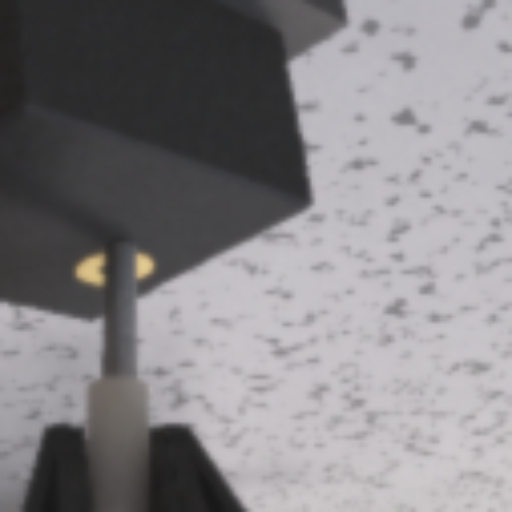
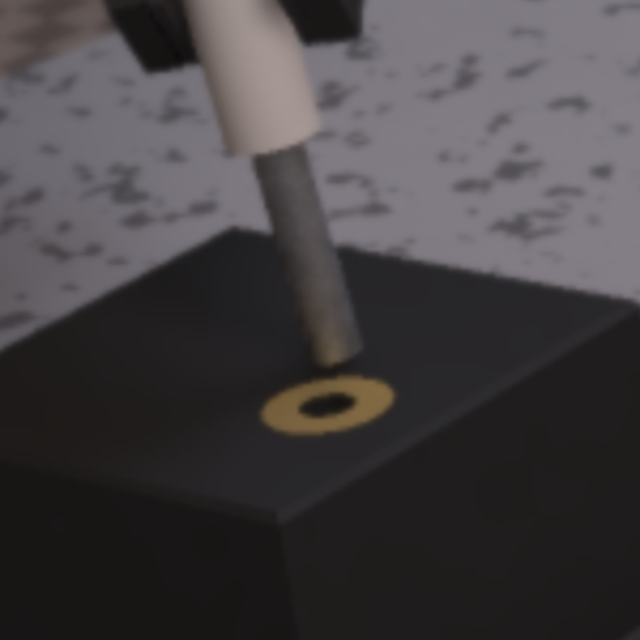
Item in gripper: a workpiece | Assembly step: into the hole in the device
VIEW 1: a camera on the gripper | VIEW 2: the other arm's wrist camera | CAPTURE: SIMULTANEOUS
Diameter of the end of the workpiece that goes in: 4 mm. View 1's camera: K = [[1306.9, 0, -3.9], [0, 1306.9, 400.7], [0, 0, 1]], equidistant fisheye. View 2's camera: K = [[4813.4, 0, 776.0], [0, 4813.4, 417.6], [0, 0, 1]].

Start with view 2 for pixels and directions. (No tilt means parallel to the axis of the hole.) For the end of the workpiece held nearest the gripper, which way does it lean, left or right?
left
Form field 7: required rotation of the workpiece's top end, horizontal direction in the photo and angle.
Right, 6°
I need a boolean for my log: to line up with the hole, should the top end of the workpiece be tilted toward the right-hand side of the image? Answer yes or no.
yes
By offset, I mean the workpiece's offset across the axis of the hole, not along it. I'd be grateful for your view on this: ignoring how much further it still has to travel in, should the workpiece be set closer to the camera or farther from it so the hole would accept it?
closer
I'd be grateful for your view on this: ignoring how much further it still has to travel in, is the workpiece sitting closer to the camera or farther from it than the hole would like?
farther
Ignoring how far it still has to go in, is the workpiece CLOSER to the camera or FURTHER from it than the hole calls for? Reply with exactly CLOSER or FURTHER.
FURTHER
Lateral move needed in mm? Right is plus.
-1.3 mm
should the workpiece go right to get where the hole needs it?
no
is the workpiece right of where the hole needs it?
yes
